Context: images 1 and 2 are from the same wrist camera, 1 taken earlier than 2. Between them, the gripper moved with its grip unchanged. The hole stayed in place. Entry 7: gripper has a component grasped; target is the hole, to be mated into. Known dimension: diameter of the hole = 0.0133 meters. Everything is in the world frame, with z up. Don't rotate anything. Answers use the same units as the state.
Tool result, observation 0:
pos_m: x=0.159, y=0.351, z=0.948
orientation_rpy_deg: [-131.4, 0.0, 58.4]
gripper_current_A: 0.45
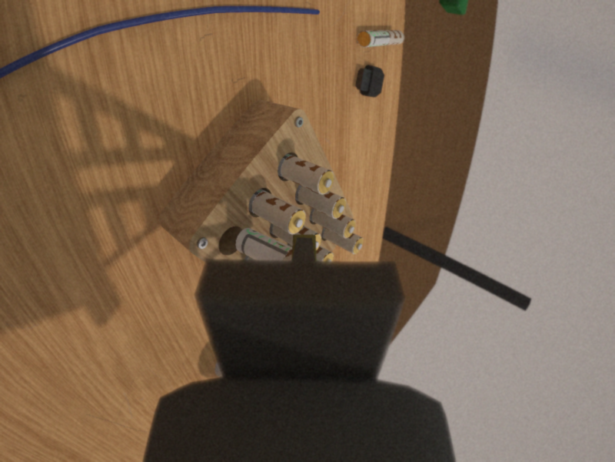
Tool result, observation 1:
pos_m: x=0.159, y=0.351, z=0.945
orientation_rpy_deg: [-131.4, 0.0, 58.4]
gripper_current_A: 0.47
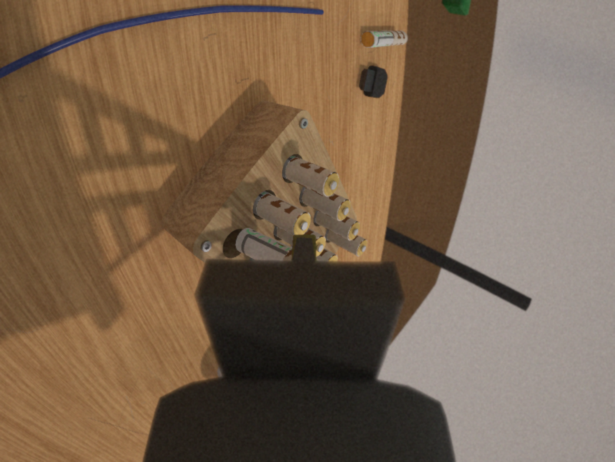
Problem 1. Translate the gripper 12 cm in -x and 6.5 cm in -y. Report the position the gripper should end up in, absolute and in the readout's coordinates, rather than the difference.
x=0.039, y=0.286, z=0.945
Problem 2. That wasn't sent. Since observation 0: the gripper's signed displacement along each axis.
x=0.000, y=0.000, z=-0.003
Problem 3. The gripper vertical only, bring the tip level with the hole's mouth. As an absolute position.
x=0.159, y=0.351, z=0.944
